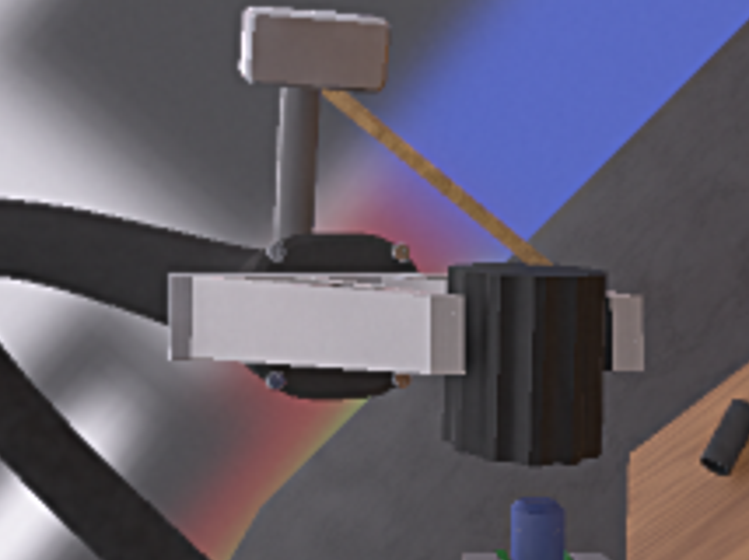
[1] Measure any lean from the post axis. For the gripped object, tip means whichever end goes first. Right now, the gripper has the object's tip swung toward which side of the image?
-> Left

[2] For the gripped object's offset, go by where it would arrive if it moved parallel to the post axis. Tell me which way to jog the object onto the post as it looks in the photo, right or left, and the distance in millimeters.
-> Right, 2 millimeters

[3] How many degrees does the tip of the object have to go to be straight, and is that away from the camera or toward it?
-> 6°, toward the camera
